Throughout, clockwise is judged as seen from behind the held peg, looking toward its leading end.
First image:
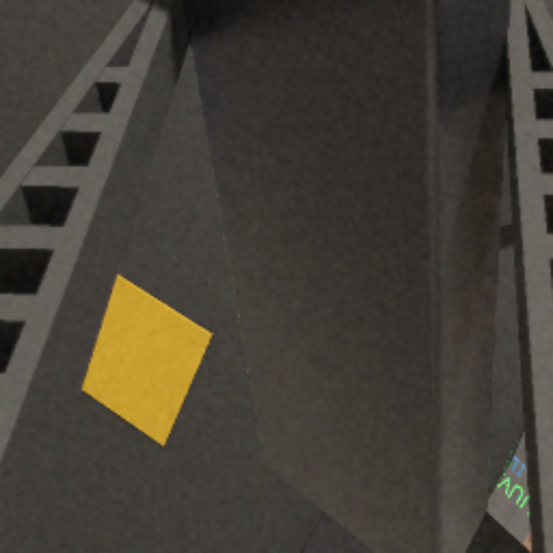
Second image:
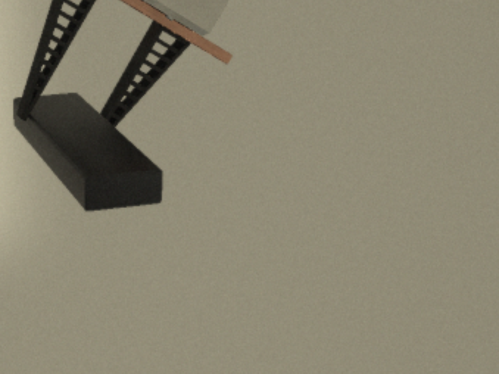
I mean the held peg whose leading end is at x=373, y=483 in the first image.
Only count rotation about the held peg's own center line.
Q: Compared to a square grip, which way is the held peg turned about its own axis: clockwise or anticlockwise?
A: clockwise

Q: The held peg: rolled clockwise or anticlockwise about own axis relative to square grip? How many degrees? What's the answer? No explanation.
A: 32 deg clockwise
